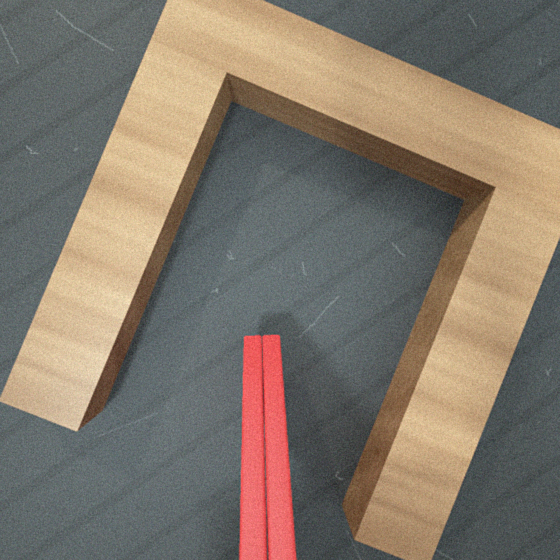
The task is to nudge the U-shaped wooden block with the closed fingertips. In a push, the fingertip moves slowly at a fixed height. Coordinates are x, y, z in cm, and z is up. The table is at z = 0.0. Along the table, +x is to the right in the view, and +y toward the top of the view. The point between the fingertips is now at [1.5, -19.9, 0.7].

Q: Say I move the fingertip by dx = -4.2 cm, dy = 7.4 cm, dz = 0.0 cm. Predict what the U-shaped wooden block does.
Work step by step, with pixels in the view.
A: The push goes from [262, 368] to [81, 51].
In the view, it goes mostly up.
The center of mass is at [318, 230].
The push's line passes left of the center of mass.
Pushing up, left of the center of mass, turns it clockwise.
Answer: It slides, and turns clockwise by about 25° (seen from above).
